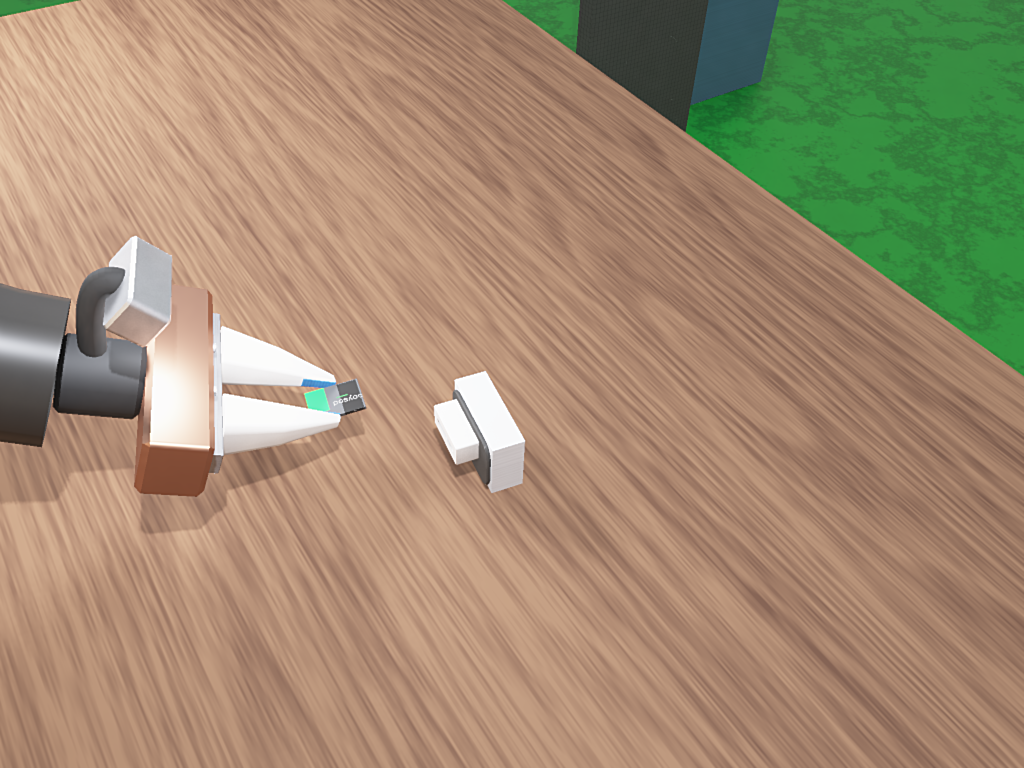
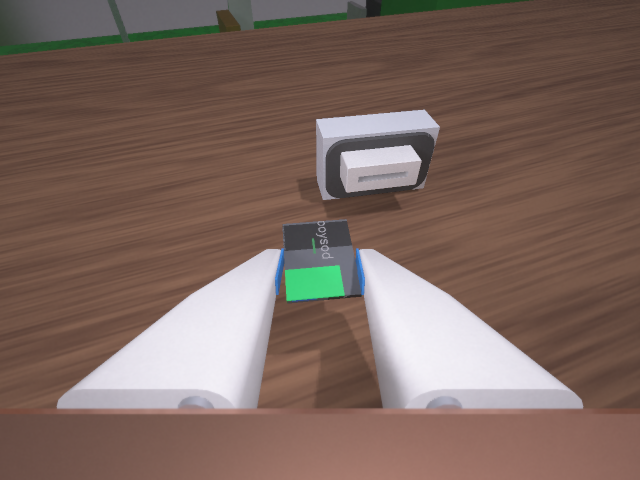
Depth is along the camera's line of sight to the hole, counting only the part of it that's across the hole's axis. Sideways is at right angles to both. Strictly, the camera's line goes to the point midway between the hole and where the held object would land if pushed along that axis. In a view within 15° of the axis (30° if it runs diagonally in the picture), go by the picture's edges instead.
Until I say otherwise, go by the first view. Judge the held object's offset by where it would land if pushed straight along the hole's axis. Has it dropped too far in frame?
No
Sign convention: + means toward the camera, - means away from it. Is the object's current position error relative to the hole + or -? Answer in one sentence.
The error is -.
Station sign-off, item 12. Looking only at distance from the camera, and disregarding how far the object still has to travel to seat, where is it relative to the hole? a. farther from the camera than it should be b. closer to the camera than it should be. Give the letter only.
a
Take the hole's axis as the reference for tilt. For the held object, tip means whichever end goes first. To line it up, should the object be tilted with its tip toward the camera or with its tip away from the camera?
Tilt it 7° with its tip away from the camera.
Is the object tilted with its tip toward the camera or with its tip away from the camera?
It's tilted 7° with its tip toward the camera.
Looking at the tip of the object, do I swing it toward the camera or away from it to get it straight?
Away
